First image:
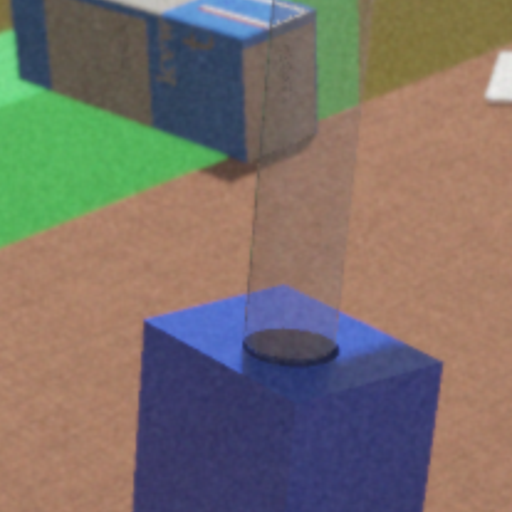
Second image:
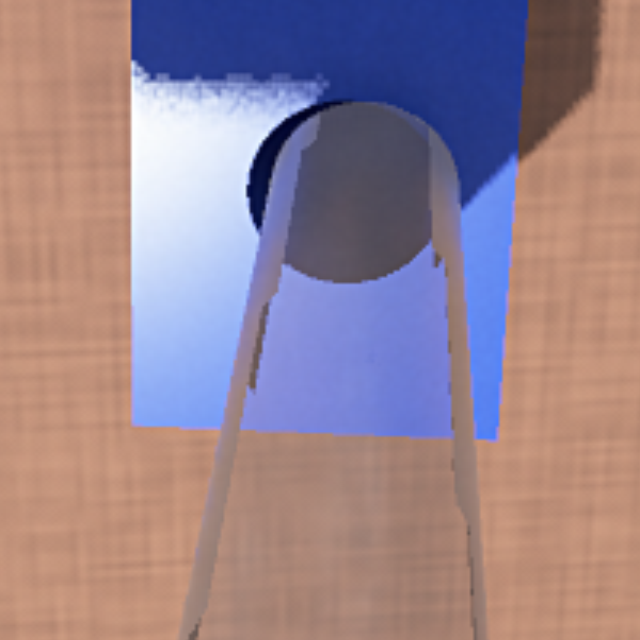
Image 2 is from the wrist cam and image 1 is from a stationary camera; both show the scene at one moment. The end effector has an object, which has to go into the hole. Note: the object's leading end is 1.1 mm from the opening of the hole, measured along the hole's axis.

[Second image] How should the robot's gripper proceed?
Shift the object 1.6 mm left and 1.2 mm farther from the camera. Then guide it straight in.
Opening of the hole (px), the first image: [290, 347]
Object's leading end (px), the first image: [288, 345]
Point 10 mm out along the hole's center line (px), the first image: [296, 290]
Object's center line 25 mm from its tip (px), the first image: [302, 200]
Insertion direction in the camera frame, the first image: [0.01, 0.89, 0.46]
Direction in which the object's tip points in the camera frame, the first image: [0.01, 0.89, 0.46]
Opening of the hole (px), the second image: [345, 193]
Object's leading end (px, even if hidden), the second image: [365, 186]
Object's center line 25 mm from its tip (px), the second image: [356, 316]
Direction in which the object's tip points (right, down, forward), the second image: [0.00, -0.34, 0.94]
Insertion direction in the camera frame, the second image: [0.00, -0.34, 0.94]
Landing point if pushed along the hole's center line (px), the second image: [365, 181]
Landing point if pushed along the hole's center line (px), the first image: [287, 351]
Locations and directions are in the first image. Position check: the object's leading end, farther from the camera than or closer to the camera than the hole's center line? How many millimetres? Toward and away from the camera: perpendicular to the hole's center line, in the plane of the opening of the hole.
1.9 mm closer
